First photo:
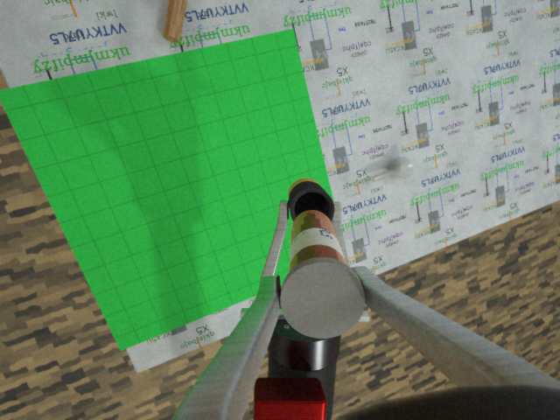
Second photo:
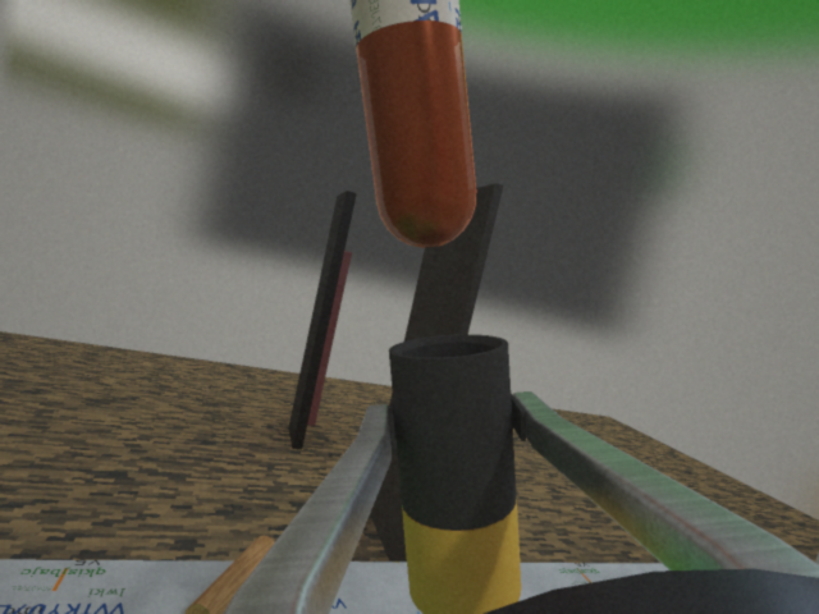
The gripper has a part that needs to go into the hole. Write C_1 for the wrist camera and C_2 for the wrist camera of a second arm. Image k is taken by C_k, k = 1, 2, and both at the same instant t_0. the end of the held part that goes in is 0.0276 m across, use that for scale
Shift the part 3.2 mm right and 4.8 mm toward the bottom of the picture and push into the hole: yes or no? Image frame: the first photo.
No. That move goes the wrong way. Swing the part's rear end 3° right and 2° toward the top of the picture, pivoting on its tip. Move the part 3.2 mm right and 4.8 mm toward the top of the picture. Then push it straight in.
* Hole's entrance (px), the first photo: [312, 210]
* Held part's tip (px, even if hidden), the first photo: [311, 224]
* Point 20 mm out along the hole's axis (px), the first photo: [314, 215]
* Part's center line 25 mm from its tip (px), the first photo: [312, 236]
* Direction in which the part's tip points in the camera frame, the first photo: [0.05, -0.26, 0.97]
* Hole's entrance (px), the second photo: [447, 345]
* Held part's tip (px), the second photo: [431, 246]
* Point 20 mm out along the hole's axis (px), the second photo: [443, 278]
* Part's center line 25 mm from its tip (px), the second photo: [421, 154]
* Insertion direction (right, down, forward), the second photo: [0.08, 0.99, 0.13]
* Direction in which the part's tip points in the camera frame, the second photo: [0.12, 0.98, 0.17]
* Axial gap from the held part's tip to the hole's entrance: 29.4 mm
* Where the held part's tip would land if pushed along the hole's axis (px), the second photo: [439, 349]
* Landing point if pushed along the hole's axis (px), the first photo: [308, 215]
